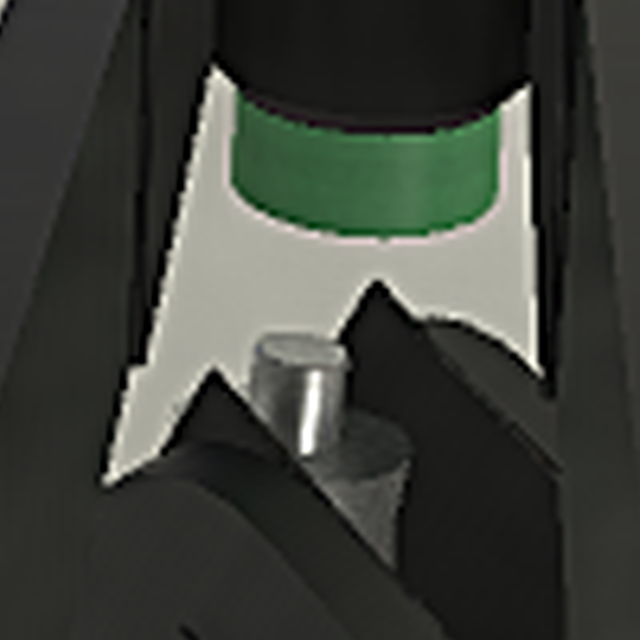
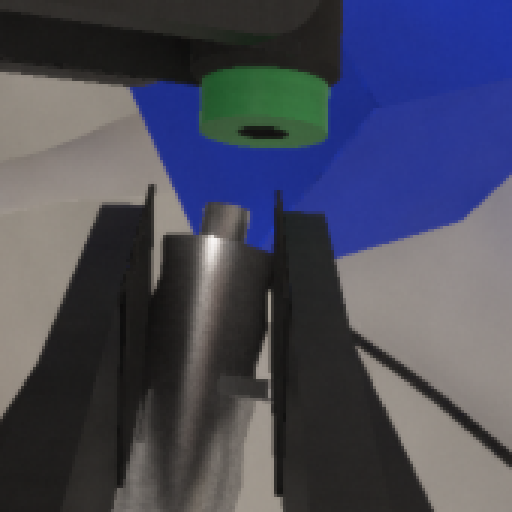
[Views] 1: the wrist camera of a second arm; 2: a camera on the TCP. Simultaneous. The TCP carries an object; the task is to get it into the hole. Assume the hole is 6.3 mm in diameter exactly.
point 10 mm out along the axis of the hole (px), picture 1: (355, 348)
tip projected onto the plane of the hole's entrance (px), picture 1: (309, 195)
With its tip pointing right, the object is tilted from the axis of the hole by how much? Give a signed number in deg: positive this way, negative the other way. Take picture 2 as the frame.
7
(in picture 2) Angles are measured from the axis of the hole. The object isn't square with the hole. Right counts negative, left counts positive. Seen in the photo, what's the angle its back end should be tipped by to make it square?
-7°
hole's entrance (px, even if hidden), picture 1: (363, 182)
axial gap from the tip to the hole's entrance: 9 mm
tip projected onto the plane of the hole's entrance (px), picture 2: (231, 133)
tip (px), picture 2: (227, 207)
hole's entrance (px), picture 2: (263, 132)
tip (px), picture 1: (301, 348)
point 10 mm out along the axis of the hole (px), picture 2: (259, 216)
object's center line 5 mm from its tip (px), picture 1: (290, 435)
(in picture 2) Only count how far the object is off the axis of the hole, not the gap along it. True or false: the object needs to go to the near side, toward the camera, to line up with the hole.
True
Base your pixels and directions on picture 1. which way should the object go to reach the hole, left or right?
right
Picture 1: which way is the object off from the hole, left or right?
left
